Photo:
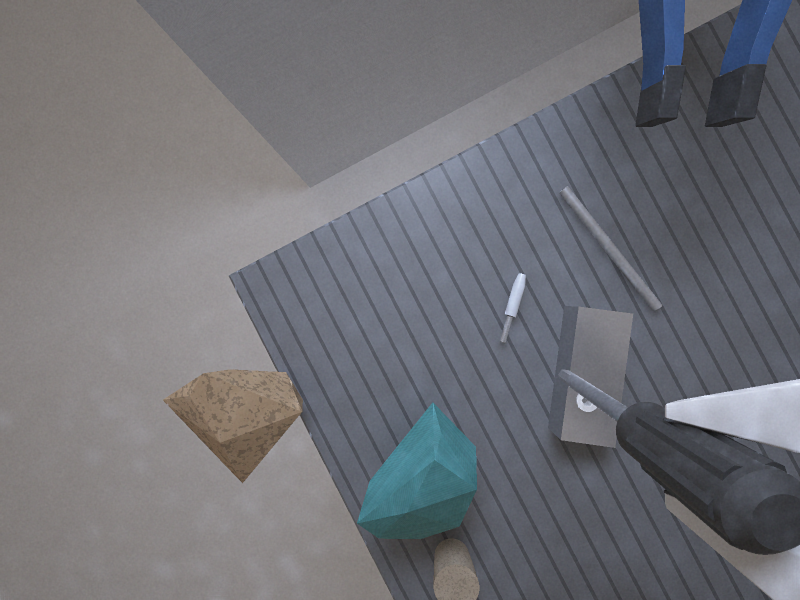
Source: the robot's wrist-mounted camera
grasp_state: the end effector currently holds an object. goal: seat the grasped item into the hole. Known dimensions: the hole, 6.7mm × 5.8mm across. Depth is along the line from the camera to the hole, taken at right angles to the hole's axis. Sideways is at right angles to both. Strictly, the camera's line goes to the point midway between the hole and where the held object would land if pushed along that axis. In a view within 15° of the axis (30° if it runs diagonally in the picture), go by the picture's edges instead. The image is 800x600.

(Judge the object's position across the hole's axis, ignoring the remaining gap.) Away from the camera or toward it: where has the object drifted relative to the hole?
Toward it
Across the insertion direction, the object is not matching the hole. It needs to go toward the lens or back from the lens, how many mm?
Back from the lens, 43.0 mm.
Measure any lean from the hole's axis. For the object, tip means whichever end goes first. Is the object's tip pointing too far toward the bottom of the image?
No
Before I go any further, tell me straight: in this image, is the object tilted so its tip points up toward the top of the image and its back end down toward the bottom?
Yes
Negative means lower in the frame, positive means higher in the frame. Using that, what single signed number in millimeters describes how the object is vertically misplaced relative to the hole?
+5.8 mm
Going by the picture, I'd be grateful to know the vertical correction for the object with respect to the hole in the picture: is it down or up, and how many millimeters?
Down, 5.8 mm
